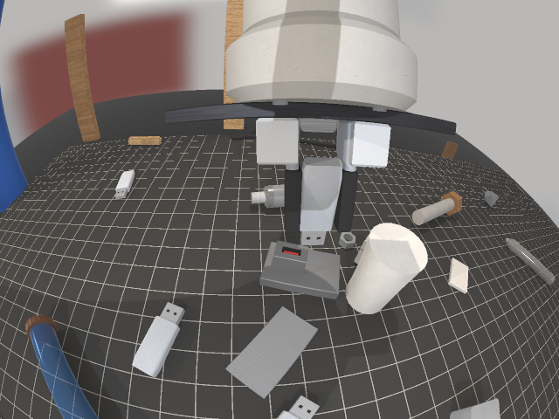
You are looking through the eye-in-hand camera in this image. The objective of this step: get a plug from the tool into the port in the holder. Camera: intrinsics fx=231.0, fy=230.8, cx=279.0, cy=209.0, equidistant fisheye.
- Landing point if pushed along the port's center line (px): (303, 270)
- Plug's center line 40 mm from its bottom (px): (321, 178)
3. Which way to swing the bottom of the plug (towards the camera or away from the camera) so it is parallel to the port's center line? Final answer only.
Towards
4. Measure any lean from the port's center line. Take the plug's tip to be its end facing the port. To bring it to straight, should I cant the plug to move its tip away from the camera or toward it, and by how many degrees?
Tip toward the camera, 2°
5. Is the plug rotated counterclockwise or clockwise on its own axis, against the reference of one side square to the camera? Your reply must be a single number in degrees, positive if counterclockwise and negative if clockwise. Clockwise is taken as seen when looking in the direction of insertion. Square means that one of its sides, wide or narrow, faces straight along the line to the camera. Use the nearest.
12
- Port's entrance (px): (291, 251)
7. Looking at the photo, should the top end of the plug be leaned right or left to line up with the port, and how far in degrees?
Right, 5°
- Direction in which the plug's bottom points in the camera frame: [0.00, 0.75, 0.66]
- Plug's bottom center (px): (312, 242)
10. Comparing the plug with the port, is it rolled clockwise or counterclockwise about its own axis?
Counterclockwise
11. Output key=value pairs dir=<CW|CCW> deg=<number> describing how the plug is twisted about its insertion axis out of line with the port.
dir=CCW deg=11
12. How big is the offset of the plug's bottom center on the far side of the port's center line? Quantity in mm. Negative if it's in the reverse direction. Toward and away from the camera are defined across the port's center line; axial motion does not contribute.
-12.7
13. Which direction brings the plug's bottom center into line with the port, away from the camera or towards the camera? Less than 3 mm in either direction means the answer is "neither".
Away
